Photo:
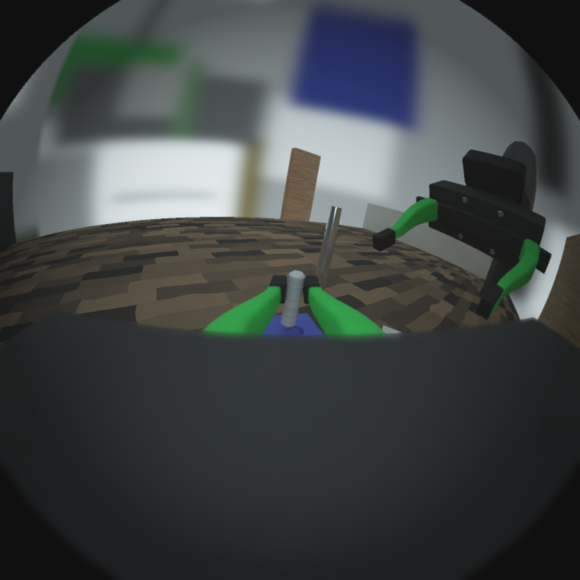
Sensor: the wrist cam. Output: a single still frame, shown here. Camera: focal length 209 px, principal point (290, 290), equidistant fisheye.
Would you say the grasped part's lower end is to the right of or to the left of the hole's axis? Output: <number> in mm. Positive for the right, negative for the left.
-5.8

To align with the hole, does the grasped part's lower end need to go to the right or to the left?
Right

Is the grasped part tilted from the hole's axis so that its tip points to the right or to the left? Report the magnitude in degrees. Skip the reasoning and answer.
0°

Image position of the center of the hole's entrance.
(296, 330)

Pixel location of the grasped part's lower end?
(287, 324)

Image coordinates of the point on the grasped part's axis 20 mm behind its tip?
(293, 295)

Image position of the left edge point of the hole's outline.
(289, 328)

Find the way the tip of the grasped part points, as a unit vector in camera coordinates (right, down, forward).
[-0.16, 0.89, 0.43]

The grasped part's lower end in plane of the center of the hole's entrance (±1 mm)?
No

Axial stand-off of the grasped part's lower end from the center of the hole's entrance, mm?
2.7 mm

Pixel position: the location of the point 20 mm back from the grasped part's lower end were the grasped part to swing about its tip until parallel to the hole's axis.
(293, 295)

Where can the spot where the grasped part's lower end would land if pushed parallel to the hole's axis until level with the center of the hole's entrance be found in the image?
(287, 328)
